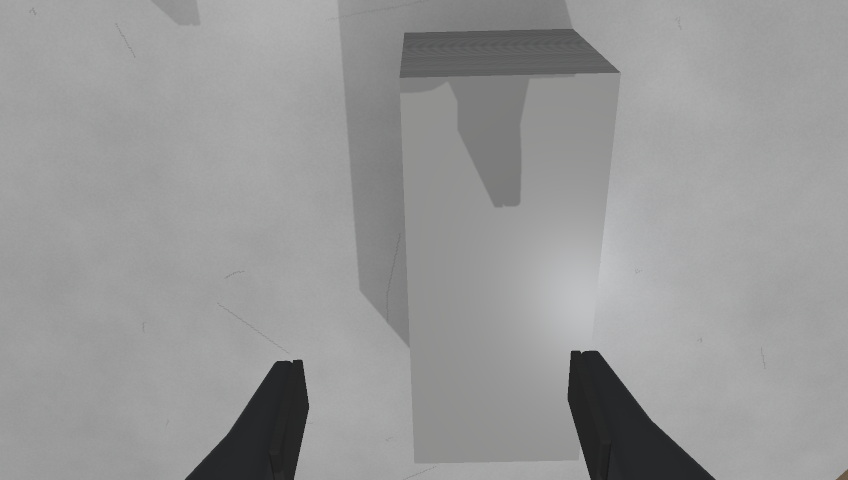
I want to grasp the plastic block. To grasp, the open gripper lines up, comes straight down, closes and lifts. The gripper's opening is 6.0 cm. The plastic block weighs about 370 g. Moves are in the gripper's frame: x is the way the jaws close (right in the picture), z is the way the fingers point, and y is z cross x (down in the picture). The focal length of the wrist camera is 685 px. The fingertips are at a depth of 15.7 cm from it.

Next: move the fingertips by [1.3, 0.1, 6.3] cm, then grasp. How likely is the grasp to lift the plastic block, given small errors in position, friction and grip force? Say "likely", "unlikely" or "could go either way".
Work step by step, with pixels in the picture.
Open fingertips: [377, 253] and [570, 246]
Their height above the table: 3.9 cm
Way in: a finger hits the plastic block at [588, 299].
Answer: unlikely

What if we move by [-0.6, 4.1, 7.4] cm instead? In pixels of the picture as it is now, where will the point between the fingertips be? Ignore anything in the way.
[418, 339]

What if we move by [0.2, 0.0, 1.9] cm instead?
[443, 331]

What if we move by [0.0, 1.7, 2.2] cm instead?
[437, 375]

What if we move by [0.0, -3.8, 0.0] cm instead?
[432, 230]

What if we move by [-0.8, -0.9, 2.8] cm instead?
[403, 282]

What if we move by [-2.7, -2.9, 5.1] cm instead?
[333, 178]

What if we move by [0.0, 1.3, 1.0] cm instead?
[437, 393]
